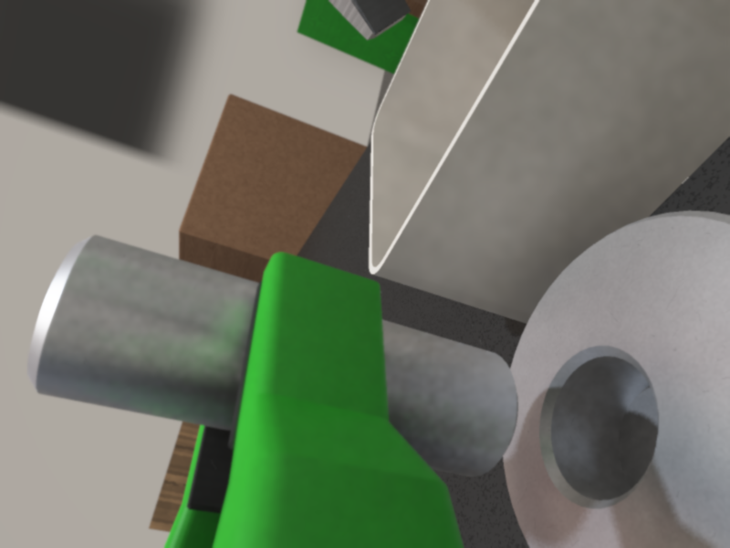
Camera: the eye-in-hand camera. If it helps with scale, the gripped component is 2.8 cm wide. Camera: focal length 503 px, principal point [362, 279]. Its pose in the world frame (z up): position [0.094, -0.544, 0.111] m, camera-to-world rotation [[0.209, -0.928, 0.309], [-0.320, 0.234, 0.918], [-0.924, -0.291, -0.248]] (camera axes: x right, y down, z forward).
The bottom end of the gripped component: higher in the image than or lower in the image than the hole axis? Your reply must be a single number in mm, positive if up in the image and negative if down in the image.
-4.1
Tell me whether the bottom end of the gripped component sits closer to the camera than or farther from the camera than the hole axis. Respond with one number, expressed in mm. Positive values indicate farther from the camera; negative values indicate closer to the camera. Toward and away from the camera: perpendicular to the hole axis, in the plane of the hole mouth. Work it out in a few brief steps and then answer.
Tip at [482, 413], hole at [590, 422]
Gap along the axis ≈ 22.4 mm
Pushed straight in, it lands at [563, 434]
Its miss has a component of 24.7 px farther from the camera
Scale that way ≈ 3.08 px/mm
Offset = 24.7 / 3.08 = 8.0 mm
Answer: 8.0
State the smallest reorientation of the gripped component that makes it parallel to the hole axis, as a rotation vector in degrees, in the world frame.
[-5, 1, 0]
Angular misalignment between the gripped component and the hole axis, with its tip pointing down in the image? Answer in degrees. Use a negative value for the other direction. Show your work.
Tip at [482, 413]
50 mm back along its center line: [273, 361]
If it were straight, that would be at [270, 357]
The difference has a component of 2.6 px down in the image
At about 5.11 px/mm, that's 2.6 / 5.11 = 0.5 mm
Its back end leans asin(0.5 / 50) = 1° that way, so its tip points up in the image
Answer: -1
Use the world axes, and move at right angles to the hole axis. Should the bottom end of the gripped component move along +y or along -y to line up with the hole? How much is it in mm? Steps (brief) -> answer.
Move down in the image ≈ -4.1 mm, along [-0.99, 0.14, 0.00]
Move farther from the camera ≈ -8.0 mm, along [0.14, 0.99, 0.00]
y: -4.1 × 0.14 + -8.0 × 0.99 = -8.5 mm
Answer: -y, 8.5 mm
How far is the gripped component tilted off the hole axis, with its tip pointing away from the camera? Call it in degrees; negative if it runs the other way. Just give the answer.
5
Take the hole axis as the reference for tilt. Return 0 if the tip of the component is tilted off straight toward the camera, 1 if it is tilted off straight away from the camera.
1
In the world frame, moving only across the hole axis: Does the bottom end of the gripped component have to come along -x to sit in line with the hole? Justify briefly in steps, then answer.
Move down in the image ≈ -4.1 mm, along [-0.99, 0.14, 0.00]
Move farther from the camera ≈ -8.0 mm, along [0.14, 0.99, 0.00]
x: -4.1 × -0.99 + -8.0 × 0.14 = 2.9 mm
Answer: no
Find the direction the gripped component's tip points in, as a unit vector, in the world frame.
[0.02, 0.08, -1.00]
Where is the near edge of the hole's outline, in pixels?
[649, 436]
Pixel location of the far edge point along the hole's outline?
[546, 412]
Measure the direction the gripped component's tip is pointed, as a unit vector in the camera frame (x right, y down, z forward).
[0.90, 0.29, 0.33]
